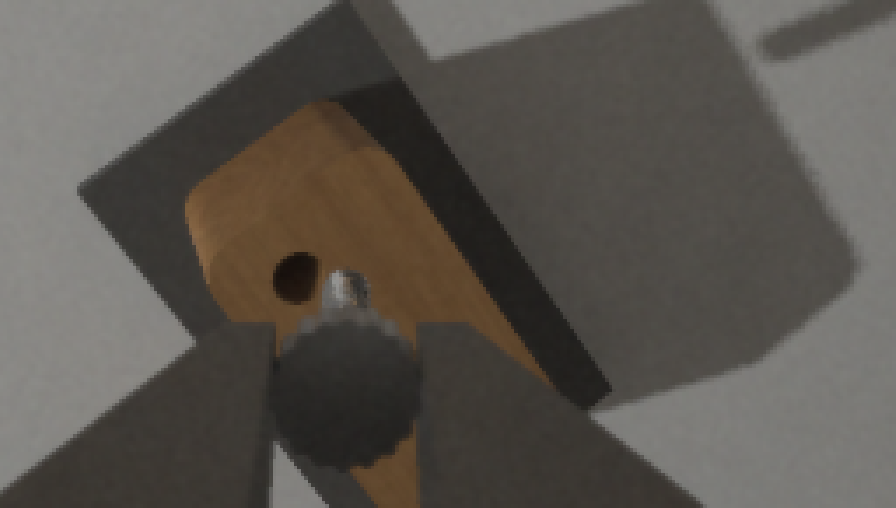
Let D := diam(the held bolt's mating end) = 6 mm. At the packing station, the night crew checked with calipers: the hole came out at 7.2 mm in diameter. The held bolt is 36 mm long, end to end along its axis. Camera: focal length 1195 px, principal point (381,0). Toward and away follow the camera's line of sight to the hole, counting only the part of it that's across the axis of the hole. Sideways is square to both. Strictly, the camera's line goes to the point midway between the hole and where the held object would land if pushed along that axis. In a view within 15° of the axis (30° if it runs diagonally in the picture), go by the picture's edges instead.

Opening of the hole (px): (298,278)
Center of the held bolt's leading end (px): (346,291)
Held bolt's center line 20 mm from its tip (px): (346,341)
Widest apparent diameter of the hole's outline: 55 px
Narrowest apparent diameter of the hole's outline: 50 px
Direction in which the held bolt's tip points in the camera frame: [-0.03, -0.02, 1.00]
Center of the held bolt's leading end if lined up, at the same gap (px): (315,309)
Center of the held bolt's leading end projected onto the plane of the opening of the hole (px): (328,261)
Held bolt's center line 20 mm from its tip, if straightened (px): (390,362)

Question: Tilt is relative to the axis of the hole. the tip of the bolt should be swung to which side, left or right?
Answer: left

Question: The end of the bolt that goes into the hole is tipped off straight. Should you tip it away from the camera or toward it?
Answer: toward
